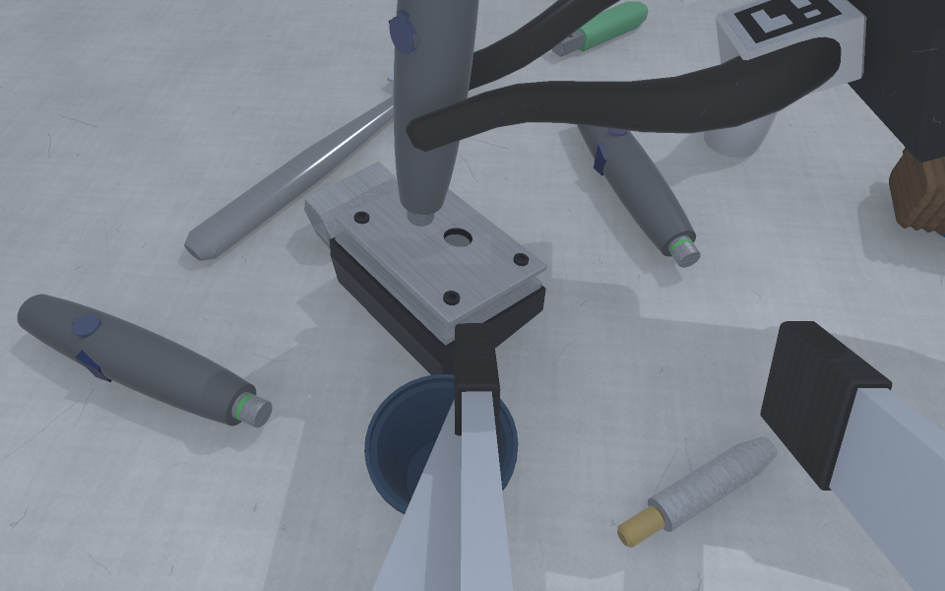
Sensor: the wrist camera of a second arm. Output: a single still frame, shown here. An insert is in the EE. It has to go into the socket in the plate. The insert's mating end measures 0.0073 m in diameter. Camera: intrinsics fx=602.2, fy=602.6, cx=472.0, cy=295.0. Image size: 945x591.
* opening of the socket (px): x=458, y=237
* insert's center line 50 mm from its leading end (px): x=434, y=48
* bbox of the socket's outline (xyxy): [444, 228, 471, 246]
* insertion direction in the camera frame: [-0.14, 0.70, 0.70]
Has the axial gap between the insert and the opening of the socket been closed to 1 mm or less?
no
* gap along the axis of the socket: 0.0091 m
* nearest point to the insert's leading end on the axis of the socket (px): x=462, y=212
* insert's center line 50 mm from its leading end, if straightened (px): x=439, y=29
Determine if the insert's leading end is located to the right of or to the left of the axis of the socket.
left
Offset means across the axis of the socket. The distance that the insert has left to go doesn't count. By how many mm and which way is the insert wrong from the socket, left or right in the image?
11.1 mm left
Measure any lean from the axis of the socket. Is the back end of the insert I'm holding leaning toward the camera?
Yes.
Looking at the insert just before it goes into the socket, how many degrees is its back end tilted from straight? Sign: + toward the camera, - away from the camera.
+9.5°
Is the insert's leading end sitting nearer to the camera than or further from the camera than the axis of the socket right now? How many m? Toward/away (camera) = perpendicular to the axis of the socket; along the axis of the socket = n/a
nearer, 0.0046 m
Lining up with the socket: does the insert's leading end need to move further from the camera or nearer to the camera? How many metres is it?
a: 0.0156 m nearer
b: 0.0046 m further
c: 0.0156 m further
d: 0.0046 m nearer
b
